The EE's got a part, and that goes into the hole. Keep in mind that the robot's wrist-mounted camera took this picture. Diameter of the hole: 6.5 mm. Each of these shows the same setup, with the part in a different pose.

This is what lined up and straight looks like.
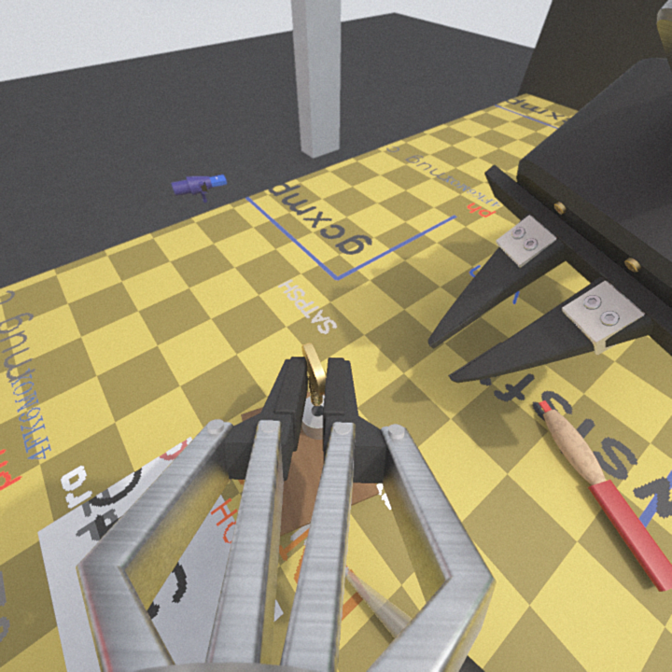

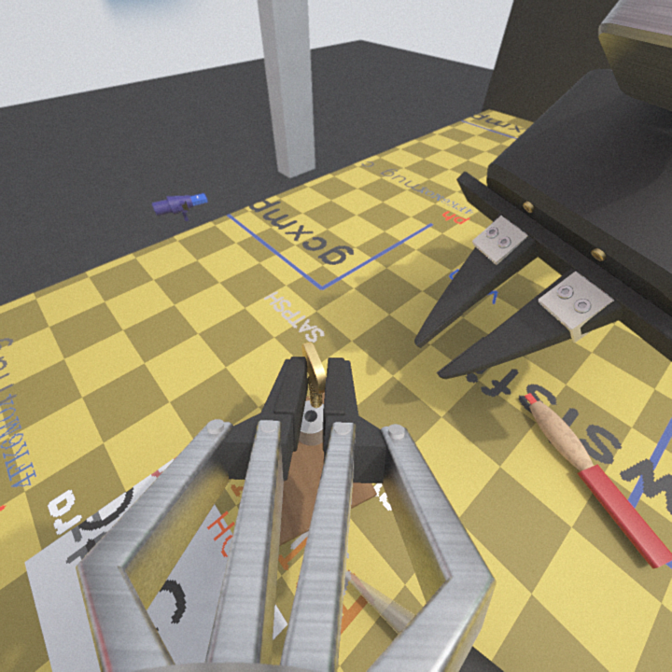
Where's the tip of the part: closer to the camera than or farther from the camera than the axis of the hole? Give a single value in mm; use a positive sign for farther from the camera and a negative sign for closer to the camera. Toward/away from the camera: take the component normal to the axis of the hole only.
0
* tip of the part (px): (316, 402)
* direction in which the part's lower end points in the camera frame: [-0.01, 0.65, 0.76]

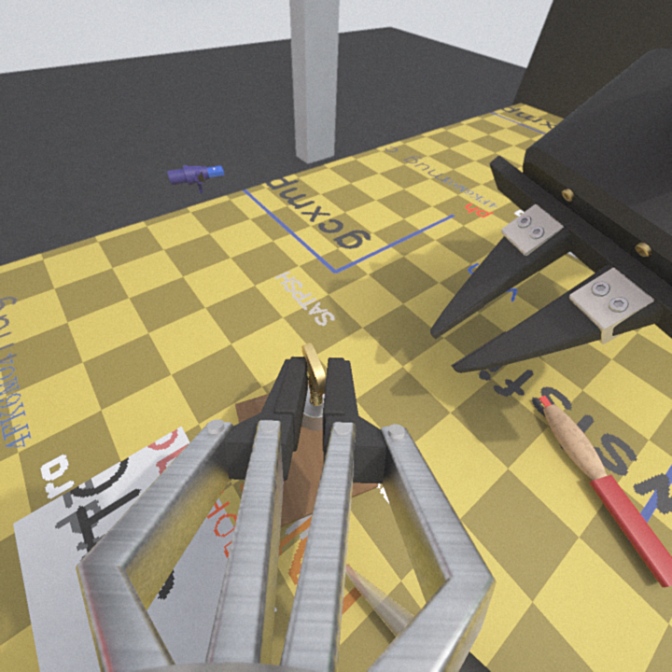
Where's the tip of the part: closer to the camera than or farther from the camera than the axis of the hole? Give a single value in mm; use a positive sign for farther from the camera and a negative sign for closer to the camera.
-2
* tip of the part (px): (317, 400)
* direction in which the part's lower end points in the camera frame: [-0.01, 0.61, 0.80]

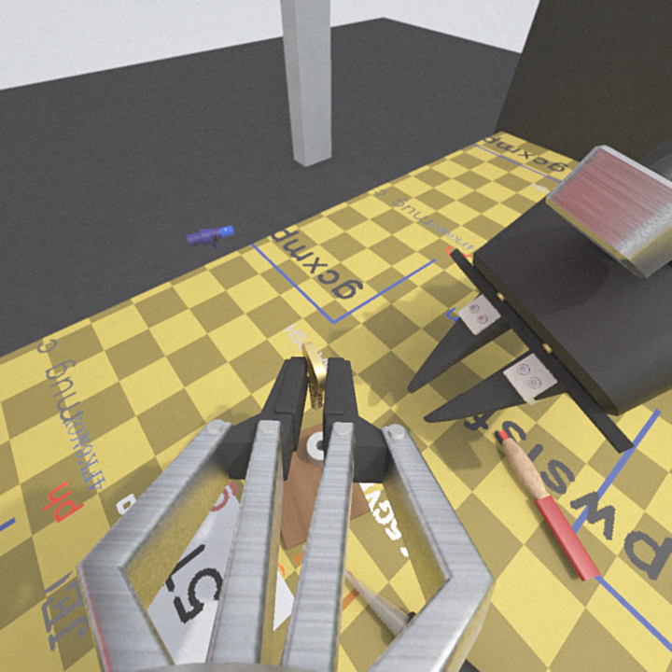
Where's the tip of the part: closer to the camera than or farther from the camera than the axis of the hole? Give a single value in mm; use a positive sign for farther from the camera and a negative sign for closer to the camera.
-4
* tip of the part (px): (316, 404)
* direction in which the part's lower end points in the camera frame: [0.00, 0.70, 0.72]

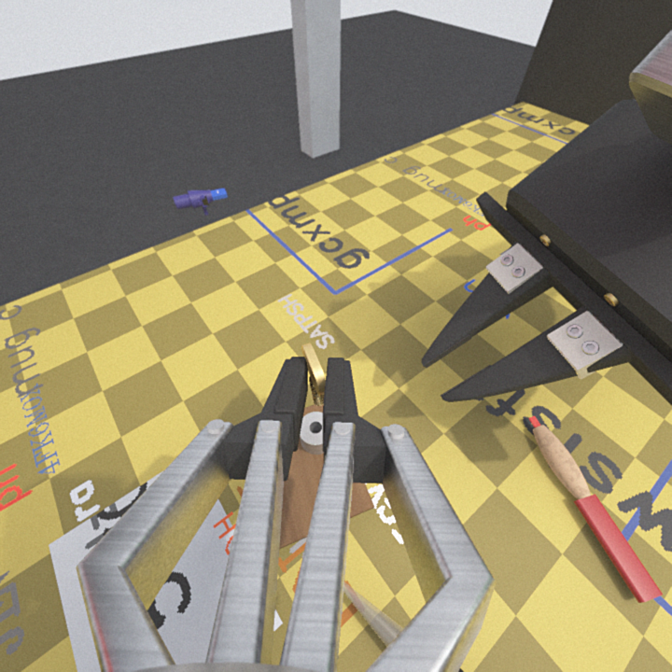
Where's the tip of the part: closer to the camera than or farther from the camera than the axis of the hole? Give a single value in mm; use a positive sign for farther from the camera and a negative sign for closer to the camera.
4
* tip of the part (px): (319, 400)
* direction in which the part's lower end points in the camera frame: [0.04, 0.60, 0.80]

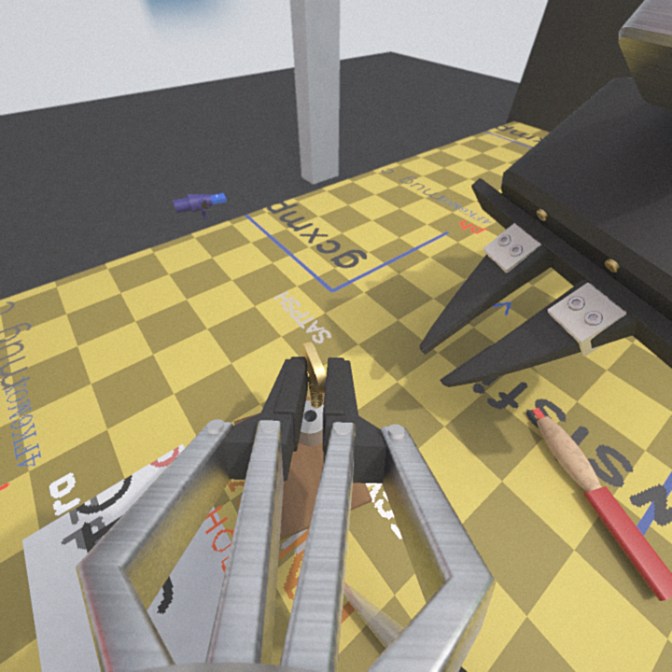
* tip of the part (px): (316, 402)
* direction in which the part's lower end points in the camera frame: [-0.01, 0.66, 0.75]

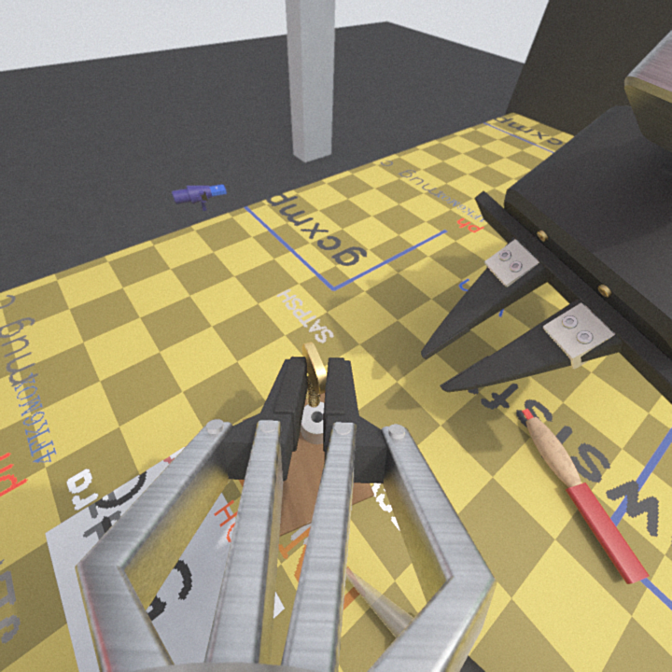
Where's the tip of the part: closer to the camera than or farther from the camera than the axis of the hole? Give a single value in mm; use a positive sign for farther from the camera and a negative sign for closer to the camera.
-3
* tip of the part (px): (313, 402)
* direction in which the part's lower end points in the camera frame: [-0.06, 0.64, 0.77]

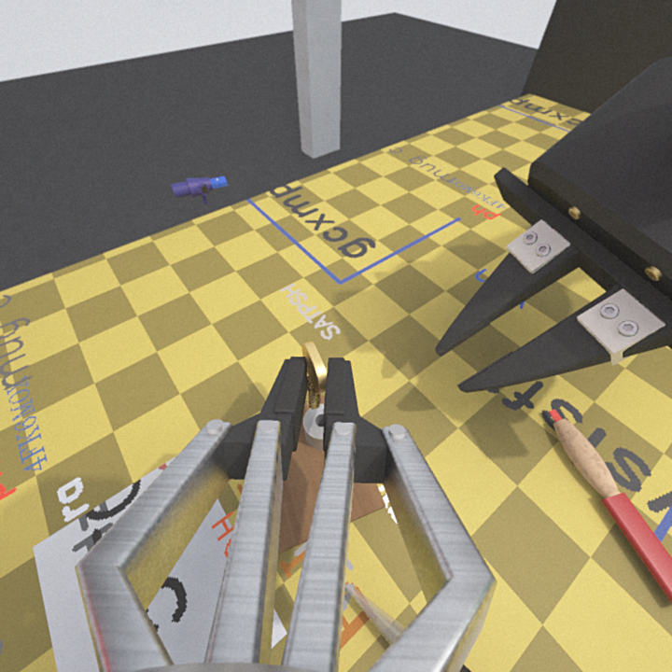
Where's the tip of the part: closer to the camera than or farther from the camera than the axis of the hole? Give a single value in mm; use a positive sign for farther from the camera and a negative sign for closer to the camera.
4
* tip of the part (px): (314, 404)
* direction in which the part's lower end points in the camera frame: [-0.05, 0.68, 0.73]
